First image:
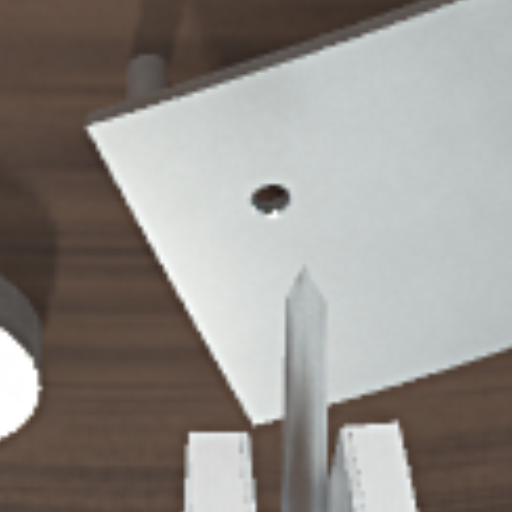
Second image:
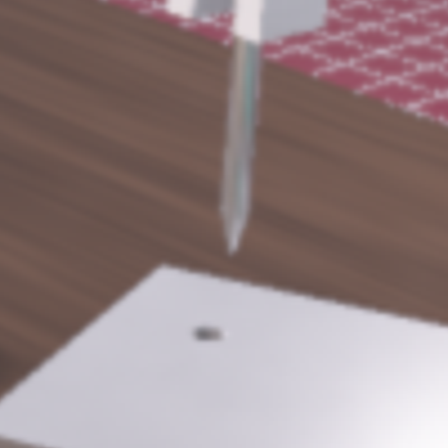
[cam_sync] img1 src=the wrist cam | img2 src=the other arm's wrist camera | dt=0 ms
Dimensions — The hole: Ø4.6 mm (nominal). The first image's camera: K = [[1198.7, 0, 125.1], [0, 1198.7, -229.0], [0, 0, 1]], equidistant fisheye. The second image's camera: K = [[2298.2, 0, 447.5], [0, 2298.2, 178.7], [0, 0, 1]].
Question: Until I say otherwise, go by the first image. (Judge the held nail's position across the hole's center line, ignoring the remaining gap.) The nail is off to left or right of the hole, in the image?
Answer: Right

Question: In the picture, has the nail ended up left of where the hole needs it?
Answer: No

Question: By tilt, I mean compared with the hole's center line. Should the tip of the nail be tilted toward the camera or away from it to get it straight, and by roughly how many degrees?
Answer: Toward the camera, 10°

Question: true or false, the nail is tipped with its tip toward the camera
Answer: false

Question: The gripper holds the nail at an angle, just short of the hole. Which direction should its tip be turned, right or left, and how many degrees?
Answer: Left, 5 degrees

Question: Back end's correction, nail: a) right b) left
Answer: a

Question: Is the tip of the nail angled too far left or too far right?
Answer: Too far right
